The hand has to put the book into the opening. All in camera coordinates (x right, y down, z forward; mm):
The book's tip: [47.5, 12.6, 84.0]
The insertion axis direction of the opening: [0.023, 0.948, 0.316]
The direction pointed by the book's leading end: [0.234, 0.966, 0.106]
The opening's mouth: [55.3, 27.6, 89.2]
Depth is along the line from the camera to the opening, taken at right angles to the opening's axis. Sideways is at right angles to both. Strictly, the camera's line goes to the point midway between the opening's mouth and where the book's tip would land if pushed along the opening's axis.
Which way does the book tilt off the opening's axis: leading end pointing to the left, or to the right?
right

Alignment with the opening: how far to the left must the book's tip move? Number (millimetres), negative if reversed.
-6.1

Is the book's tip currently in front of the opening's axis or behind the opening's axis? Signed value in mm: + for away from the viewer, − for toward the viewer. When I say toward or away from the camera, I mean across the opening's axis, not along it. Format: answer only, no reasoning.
-4.3

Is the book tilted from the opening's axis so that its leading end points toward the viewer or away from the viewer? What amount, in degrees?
toward, 3°
